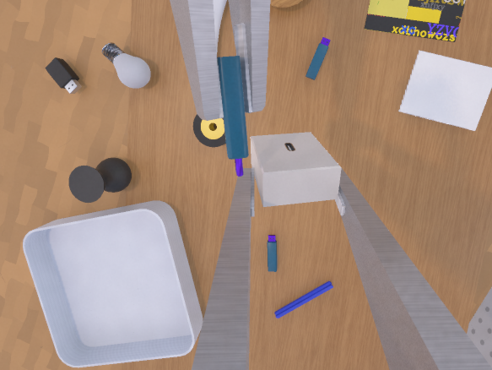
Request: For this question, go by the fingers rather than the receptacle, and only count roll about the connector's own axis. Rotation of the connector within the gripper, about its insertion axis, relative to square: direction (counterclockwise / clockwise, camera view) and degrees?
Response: clockwise, 26°
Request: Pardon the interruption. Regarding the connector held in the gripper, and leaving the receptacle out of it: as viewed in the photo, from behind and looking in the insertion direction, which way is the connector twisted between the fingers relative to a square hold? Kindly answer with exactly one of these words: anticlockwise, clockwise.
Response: clockwise
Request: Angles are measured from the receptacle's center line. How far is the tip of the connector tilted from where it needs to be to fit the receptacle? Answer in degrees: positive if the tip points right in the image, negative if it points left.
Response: +4°
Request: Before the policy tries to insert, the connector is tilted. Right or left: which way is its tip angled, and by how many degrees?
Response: Right, 4 degrees
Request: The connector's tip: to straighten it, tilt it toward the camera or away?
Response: Away, by 8°.
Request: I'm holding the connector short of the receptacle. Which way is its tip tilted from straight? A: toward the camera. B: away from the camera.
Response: A
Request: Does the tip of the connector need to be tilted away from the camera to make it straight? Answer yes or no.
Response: yes
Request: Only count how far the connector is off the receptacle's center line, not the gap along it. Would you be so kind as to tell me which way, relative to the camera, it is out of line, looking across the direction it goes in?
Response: Toward the camera
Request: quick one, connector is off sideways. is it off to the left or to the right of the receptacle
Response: to the left
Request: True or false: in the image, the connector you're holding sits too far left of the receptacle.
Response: True
